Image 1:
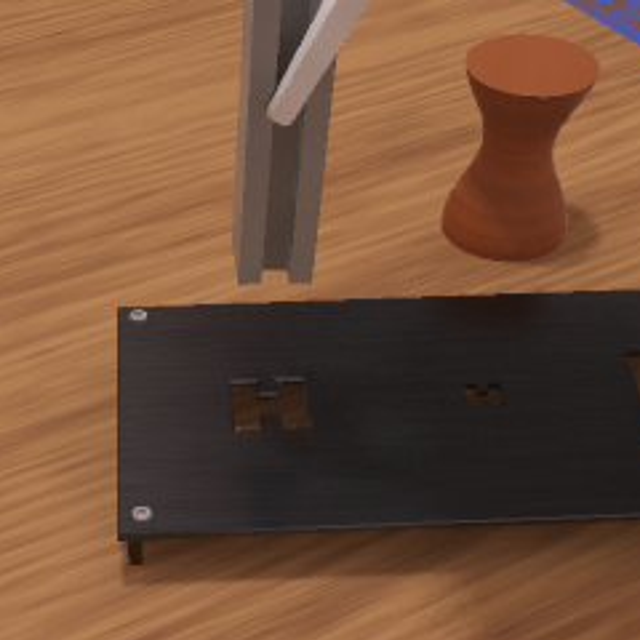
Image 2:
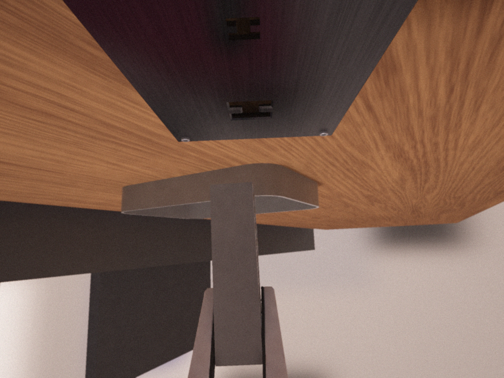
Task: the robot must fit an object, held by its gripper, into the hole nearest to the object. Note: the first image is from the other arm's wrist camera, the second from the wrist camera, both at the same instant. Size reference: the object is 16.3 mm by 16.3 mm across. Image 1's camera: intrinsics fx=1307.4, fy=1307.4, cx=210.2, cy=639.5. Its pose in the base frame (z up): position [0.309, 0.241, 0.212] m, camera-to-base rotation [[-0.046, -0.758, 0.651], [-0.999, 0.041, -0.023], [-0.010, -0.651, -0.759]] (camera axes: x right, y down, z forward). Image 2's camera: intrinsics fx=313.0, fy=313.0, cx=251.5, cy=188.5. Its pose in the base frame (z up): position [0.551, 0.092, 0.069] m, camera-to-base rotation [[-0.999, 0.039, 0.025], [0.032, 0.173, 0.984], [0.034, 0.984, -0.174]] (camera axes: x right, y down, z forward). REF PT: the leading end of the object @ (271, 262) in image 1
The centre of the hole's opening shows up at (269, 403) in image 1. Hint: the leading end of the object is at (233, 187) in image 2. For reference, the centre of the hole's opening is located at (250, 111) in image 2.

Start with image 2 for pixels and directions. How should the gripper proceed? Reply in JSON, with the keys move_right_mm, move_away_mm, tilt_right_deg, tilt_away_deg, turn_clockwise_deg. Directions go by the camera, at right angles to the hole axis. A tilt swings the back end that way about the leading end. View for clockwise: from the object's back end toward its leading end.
{"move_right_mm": 8.1, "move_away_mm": -0.2, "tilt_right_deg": -1, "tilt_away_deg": 2, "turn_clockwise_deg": 2}
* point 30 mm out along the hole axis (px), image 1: (272, 295)
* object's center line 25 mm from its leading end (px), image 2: (236, 250)
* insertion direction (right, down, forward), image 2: [-0.03, -0.98, 0.17]
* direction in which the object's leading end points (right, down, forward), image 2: [-0.06, -0.98, 0.21]
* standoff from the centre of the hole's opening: 33 mm
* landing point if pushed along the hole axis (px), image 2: (231, 111)
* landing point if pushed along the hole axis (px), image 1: (267, 381)
